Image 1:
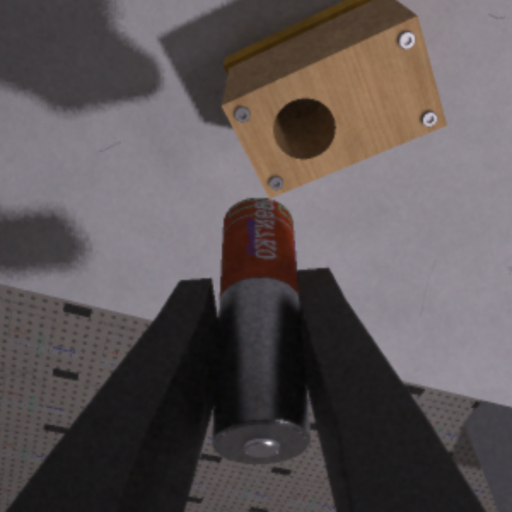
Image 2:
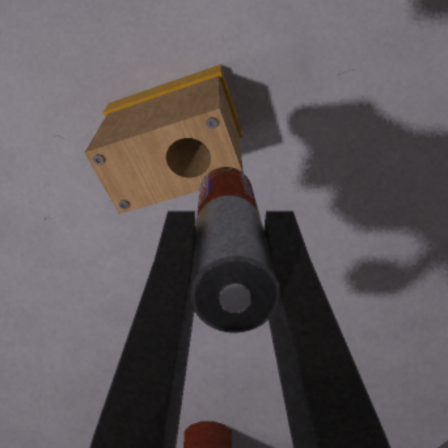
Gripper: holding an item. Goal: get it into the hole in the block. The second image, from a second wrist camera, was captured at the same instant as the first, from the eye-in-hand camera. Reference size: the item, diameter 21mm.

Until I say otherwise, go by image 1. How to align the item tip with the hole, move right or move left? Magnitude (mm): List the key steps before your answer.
Tip at [258, 223], hole at [304, 129]
Gap along the axis ≈ 47.7 mm
Pushed straight in, it lands at [259, 160]
Its miss has a component of 47.5 px left
Scale that way ≈ 2.71 px/mm
Offset = 47.5 / 2.71 = 17.5 mm
Answer: right, 17.5 mm
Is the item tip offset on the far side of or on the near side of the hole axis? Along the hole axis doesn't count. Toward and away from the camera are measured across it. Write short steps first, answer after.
Image 1: tip at [258, 223], hole at [304, 129]
Image 2: tip at [225, 192], hole at [188, 158]
Let g be the gap along the axis, d the offset away from image 1's camera, and s the offset to the right in image 1
s ≈ -17.5 mm
In image 1 it looks 24.3 mm out along the axis: 0.35 g + 0.93 d + 0.12 s = 24.3
In image 2 it looks 11.3 mm out along the axis: 0.47 g - 0.88 d + 0.11 s = 11.3
Solving: g = 47.7 mm, d = 10.4 mm
Answer: far side
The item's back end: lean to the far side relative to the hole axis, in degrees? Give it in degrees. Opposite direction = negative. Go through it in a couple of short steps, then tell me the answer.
If it were straight, the item would be seen about 30° from end-on
It's seen about 42° from end-on
Its back end leans 42 - 30 = 12° to the far side, so its tip points to the near side
Answer: 12
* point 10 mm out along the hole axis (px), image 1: [306, 139]
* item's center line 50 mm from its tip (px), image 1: [260, 364]
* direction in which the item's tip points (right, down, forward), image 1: [-0.05, -0.73, 0.68]
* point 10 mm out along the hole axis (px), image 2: [187, 168]
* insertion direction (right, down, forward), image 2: [0.00, -0.52, 0.85]
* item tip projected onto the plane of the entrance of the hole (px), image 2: [223, 139]
